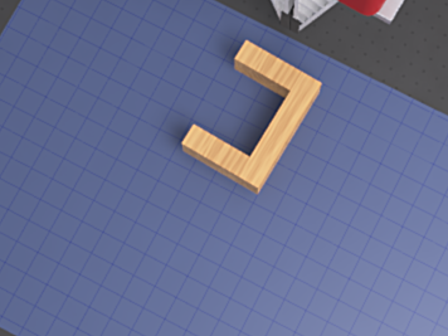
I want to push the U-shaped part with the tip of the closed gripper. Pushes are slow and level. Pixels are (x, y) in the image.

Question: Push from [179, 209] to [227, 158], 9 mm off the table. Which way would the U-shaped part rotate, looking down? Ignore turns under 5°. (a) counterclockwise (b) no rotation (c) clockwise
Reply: b
